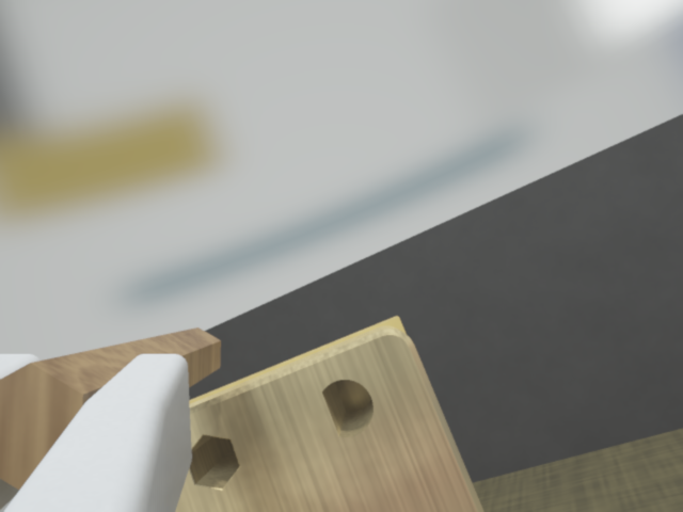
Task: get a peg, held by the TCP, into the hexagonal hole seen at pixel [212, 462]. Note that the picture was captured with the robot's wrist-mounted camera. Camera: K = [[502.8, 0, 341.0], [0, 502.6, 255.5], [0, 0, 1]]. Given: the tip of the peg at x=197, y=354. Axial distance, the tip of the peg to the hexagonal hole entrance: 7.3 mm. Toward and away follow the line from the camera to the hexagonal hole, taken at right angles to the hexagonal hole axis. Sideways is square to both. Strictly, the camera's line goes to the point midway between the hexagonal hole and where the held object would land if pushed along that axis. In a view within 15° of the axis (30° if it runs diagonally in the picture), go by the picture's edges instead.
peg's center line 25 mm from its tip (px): x=172, y=364
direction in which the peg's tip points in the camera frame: [-0.04, 0.09, 1.00]
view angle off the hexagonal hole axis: 23°
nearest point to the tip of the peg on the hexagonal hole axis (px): x=204, y=469
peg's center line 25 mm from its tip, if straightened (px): x=162, y=362
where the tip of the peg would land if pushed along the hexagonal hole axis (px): x=205, y=352
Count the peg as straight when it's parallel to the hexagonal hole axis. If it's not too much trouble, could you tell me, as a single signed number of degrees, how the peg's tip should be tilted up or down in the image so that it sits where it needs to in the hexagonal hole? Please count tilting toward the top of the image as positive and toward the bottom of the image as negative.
-4°
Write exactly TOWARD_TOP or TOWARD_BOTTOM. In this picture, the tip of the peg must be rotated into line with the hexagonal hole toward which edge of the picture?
TOWARD_BOTTOM
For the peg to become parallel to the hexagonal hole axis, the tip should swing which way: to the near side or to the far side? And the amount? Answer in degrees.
4° to the near side
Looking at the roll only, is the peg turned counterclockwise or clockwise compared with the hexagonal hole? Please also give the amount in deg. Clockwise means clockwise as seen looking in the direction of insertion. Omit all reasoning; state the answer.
22° clockwise
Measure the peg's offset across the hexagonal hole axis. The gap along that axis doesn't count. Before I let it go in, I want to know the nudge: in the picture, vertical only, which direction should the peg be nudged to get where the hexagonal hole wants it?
Down
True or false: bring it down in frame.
True
